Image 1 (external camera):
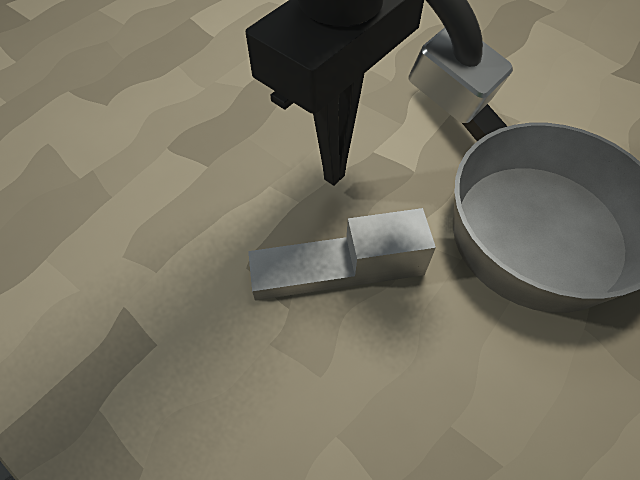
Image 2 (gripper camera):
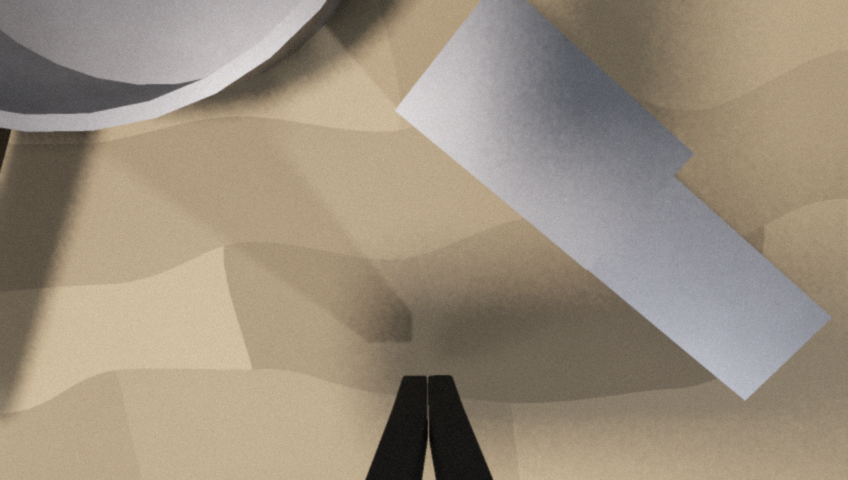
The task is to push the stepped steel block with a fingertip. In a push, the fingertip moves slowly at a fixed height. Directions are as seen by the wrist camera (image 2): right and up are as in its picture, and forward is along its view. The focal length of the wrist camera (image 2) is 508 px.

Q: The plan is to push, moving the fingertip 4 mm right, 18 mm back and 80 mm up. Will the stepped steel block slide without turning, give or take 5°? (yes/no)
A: no
